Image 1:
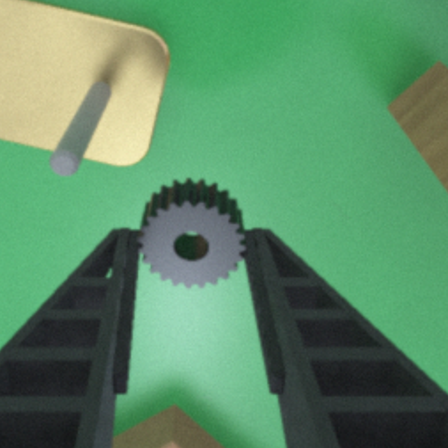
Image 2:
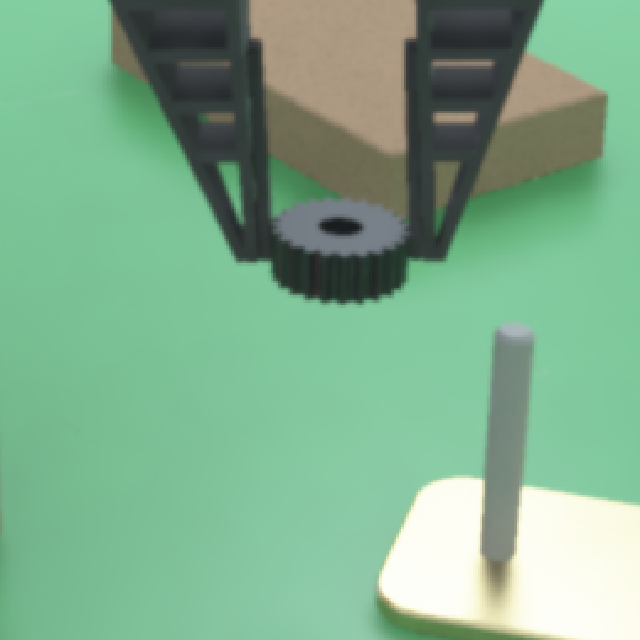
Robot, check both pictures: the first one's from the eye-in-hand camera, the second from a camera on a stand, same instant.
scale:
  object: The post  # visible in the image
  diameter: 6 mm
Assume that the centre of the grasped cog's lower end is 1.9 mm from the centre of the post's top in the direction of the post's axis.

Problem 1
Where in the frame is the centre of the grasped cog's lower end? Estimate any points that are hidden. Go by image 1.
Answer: x=192, y=220
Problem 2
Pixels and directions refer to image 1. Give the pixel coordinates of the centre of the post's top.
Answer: x=63, y=165
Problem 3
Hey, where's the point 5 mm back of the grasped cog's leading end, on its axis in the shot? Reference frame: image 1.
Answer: x=191, y=237
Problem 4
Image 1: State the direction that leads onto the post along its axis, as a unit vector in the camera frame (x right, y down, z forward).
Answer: [0.07, -0.38, 0.92]
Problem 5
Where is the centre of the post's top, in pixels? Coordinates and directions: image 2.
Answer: x=514, y=330
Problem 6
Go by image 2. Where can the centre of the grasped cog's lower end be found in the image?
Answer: x=338, y=275
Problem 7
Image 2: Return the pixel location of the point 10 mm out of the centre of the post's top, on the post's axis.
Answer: x=519, y=268
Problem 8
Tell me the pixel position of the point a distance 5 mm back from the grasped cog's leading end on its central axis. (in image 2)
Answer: x=340, y=244
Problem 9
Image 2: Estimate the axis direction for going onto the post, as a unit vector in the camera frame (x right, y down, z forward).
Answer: [-0.08, 0.84, 0.54]
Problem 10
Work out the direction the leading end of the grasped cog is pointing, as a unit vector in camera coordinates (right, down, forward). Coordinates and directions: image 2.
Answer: [-0.08, 0.85, 0.53]
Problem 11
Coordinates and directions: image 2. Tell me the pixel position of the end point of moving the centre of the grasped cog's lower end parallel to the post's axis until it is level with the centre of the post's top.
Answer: x=338, y=287
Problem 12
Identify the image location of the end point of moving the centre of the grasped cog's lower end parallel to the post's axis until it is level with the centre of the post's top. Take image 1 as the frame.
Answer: x=192, y=214
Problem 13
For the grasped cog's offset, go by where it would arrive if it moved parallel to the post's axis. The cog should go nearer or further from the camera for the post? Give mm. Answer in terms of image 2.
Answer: Nearer, 10 mm.
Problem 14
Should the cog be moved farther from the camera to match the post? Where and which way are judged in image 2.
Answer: No
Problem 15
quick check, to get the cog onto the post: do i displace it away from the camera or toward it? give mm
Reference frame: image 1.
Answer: toward the camera, 4 mm
